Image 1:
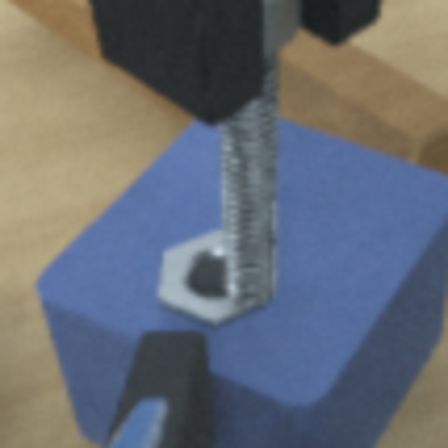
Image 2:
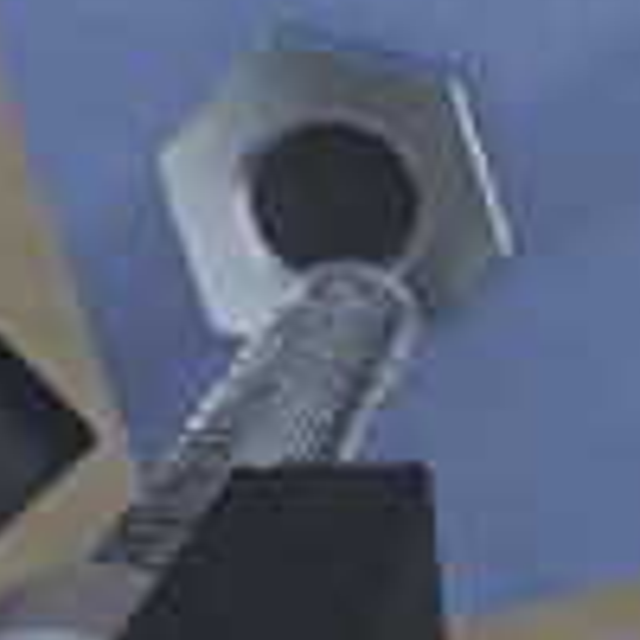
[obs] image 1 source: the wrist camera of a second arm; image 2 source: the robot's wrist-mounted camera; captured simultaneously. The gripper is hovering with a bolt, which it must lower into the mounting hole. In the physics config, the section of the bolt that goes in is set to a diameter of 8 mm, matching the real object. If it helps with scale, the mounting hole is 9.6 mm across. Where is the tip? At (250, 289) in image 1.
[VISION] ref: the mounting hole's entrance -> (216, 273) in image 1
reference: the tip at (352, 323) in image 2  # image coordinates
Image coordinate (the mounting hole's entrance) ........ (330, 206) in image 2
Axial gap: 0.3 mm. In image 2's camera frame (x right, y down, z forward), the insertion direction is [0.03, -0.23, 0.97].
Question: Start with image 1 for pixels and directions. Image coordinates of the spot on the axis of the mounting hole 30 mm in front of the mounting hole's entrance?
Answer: (200, 118)
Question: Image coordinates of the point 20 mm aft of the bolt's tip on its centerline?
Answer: (249, 195)
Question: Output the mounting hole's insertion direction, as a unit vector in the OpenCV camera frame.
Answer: [-0.03, 0.65, 0.76]
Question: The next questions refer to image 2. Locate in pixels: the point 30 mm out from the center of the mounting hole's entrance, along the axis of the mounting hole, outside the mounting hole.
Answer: (178, 365)
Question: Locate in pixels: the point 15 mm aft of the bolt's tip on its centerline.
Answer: (286, 420)
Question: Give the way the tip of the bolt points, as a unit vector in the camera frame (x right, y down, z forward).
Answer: [0.02, -0.29, 0.96]
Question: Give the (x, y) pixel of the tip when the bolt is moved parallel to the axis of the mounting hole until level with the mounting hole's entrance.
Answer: (353, 321)
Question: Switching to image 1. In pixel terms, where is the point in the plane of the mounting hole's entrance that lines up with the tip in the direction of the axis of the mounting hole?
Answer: (250, 291)
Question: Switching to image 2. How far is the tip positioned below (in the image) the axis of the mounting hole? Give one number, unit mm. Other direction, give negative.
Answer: 6.7
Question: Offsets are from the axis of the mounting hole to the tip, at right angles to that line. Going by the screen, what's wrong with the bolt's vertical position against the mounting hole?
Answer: It's low
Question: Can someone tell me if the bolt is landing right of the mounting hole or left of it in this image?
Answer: It's landing right of it.
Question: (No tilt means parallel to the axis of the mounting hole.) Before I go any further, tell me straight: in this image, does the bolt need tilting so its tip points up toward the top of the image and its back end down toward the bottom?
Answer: No
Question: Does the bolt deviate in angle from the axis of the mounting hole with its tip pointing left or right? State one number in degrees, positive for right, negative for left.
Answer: 0
